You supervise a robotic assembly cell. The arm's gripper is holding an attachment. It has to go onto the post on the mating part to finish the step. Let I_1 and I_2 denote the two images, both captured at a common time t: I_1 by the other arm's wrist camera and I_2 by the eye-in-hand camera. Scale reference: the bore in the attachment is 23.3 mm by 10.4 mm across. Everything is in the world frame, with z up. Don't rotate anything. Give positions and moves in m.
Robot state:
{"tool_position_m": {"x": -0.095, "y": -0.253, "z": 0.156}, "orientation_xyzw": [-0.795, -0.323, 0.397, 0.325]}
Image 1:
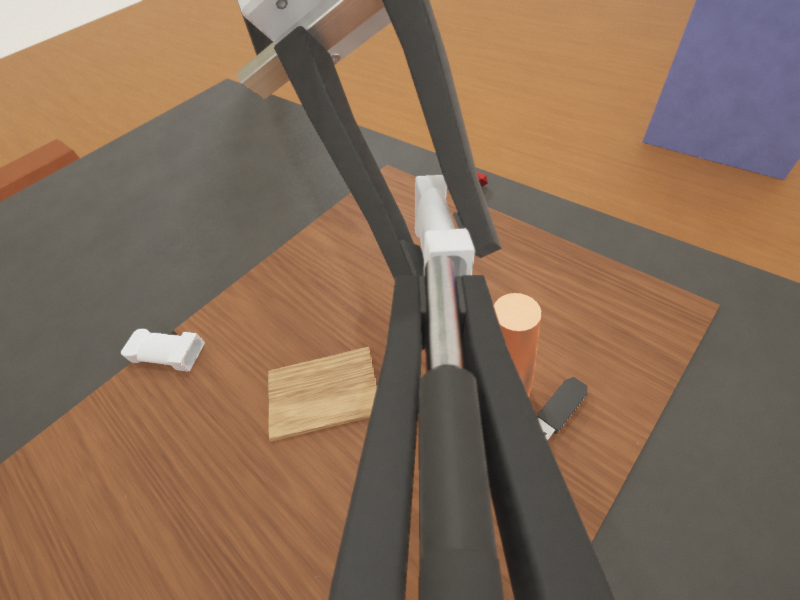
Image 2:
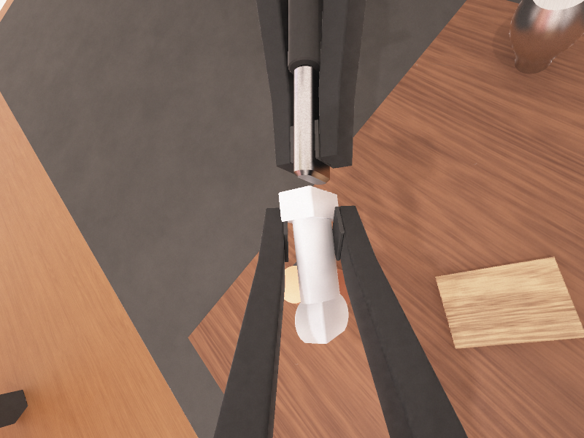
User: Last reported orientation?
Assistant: [-0.795, -0.323, 0.397, 0.325]
